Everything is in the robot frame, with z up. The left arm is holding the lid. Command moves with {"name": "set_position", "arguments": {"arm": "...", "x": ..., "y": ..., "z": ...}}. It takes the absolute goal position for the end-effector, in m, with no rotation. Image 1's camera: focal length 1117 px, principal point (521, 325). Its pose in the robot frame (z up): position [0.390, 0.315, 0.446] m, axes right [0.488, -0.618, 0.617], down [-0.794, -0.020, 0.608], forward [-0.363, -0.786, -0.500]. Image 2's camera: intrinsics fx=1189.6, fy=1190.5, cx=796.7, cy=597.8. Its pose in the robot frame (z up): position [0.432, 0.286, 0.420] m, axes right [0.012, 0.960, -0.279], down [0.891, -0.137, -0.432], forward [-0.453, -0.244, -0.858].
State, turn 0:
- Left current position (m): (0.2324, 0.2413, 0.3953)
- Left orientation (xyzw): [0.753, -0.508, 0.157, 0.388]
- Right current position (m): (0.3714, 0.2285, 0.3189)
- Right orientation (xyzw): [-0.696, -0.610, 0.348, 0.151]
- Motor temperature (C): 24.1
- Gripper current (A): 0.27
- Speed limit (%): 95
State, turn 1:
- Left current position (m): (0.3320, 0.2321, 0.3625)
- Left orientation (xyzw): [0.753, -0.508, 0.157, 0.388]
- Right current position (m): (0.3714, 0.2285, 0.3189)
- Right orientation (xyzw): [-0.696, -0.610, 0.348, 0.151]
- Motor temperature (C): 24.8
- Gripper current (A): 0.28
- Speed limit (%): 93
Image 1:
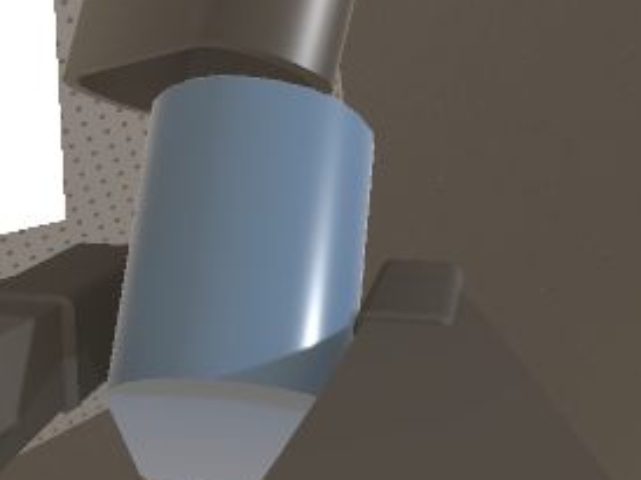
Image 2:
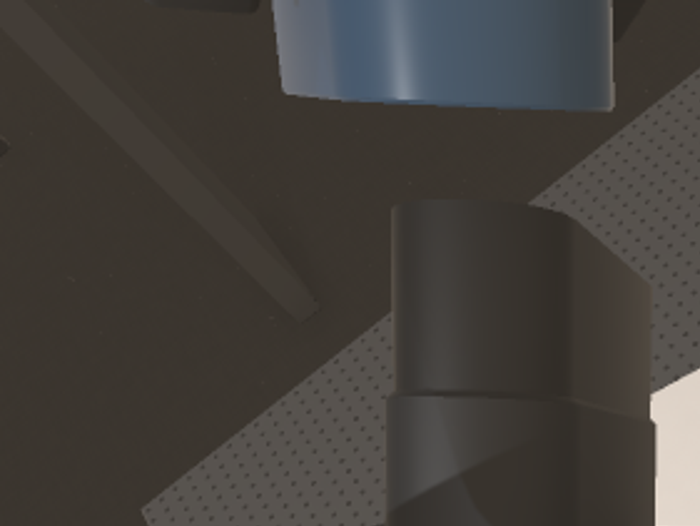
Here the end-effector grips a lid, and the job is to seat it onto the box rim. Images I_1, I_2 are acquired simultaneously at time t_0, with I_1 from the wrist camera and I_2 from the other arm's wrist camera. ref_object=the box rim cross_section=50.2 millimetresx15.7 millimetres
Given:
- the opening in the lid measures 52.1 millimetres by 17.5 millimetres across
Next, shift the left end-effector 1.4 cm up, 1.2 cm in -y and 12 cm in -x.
{"name": "set_position", "arguments": {"arm": "left", "x": 0.2120, "y": 0.2201, "z": 0.3765}}
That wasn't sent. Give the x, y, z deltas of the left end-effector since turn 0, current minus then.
(0.0996, -0.0092, -0.0328)
